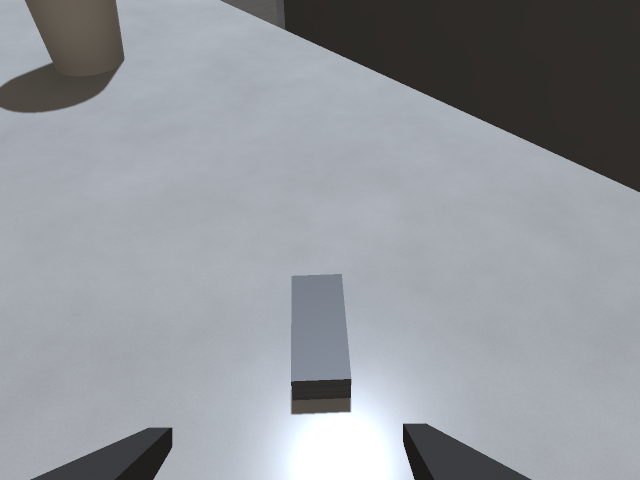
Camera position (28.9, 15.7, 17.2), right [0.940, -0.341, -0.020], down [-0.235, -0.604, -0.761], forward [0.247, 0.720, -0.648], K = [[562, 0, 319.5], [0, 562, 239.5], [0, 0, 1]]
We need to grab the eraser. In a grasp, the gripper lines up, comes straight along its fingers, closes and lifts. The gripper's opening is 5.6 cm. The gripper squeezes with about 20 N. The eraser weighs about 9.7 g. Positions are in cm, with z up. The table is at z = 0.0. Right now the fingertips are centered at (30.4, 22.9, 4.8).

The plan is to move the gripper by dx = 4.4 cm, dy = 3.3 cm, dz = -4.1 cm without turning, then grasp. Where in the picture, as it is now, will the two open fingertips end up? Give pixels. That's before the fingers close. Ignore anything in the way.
(306, 377) and (466, 374)

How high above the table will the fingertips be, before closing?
0.7 cm

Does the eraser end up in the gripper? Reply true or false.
false

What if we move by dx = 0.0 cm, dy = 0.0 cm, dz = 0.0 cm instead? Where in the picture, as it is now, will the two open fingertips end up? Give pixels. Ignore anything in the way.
(172, 437) and (403, 433)
